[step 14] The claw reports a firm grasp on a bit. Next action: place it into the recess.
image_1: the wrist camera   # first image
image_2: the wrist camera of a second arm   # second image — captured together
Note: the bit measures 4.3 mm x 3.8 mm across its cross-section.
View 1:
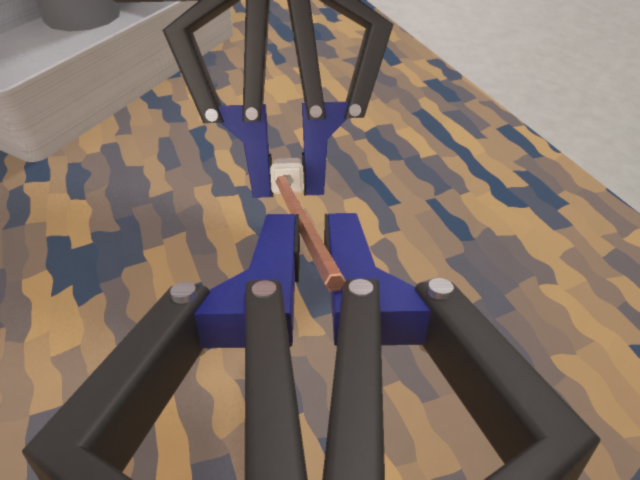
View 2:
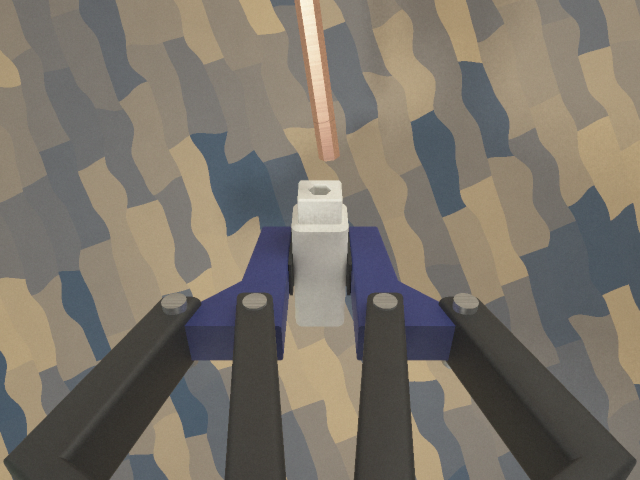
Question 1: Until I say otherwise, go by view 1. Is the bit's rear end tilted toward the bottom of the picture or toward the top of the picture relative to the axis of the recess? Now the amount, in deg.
8° down
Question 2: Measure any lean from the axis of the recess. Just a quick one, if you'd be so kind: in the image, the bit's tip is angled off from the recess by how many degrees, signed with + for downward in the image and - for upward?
-8°
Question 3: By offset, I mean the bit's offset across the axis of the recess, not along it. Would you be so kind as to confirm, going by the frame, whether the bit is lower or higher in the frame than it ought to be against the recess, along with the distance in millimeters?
Higher, 0.7 mm
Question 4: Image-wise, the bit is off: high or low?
High
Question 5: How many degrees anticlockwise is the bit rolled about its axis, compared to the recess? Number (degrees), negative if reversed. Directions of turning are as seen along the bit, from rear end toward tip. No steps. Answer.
-1
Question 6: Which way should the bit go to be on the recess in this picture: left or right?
right
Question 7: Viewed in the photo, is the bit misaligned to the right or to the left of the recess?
Left
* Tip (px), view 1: [281, 181]
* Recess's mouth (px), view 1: [287, 180]
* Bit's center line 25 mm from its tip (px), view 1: [291, 201]
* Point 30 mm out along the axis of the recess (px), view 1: [285, 191]
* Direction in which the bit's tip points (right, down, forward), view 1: [-0.21, -0.37, 0.91]
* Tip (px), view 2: [329, 158]
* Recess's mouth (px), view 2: [319, 189]
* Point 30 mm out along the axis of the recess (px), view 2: [319, 41]
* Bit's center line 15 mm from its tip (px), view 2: [318, 82]
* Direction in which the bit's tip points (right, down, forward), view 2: [0.15, 0.87, 0.47]
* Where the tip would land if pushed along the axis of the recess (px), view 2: [329, 191]
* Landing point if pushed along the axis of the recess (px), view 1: [281, 178]
